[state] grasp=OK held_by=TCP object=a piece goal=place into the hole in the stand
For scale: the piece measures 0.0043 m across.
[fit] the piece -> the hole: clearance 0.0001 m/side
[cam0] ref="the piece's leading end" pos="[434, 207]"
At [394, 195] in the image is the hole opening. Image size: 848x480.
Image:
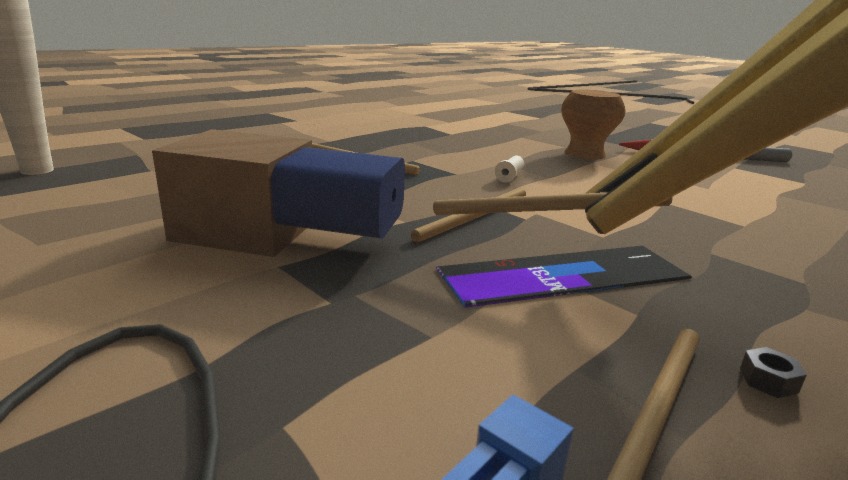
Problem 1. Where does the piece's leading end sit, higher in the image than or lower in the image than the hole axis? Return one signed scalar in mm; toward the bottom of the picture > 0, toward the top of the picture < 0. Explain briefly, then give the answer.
Tip at [434, 207], hole at [394, 195]
Gap along the axis ≈ 12.0 mm
Pushed straight in, it lands at [394, 202]
Its miss has a component of 7.3 px toward the bottom of the picture
Scale that way ≈ 3.41 px/mm
Offset = 7.3 / 3.41 = 2.1 mm
=> 2.1
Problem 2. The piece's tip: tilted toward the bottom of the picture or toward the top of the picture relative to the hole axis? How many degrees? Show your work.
Tip at [434, 207]
50 mm back along its center line: [615, 200]
If it were straight, that would be at [612, 230]
The difference has a component of 30.0 px toward the top of the picture
At about 3.69 px/mm, that's 30.0 / 3.69 = 8.1 mm
Its tail end leans asin(8.1 / 50) = 9° that way, so its tip points toward the bottom of the picture
=> 9° down
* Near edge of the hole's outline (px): [392, 195]
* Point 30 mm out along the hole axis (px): [496, 207]
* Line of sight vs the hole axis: 76°
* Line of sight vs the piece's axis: 77°
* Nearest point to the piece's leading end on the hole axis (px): [434, 200]
